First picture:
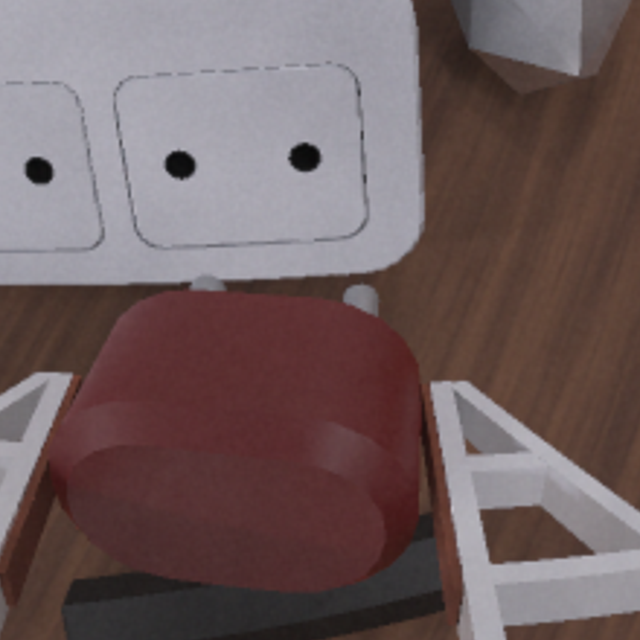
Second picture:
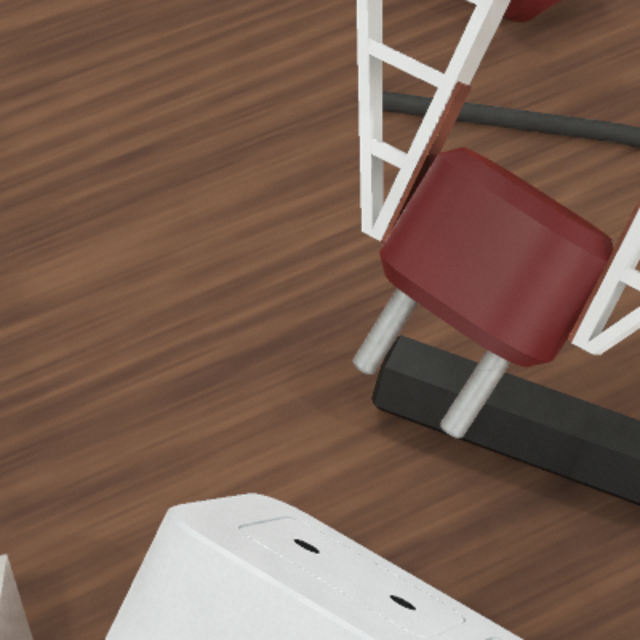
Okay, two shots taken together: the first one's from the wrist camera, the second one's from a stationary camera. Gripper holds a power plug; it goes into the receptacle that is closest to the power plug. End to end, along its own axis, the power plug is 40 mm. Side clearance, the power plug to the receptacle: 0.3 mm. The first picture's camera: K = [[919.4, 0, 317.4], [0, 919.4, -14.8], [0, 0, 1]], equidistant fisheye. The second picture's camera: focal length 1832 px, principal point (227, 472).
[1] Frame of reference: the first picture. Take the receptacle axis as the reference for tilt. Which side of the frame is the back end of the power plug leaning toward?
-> Left

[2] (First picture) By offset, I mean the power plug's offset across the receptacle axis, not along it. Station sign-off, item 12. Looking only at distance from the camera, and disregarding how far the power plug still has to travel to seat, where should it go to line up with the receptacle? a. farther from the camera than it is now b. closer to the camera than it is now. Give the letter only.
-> b

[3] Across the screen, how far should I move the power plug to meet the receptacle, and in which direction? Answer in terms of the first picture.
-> 7.8 mm to the left

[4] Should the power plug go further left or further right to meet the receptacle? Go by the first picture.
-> left

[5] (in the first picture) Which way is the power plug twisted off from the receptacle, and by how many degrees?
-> Clockwise, 4°

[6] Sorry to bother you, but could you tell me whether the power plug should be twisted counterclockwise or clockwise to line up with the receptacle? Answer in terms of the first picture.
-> Counterclockwise
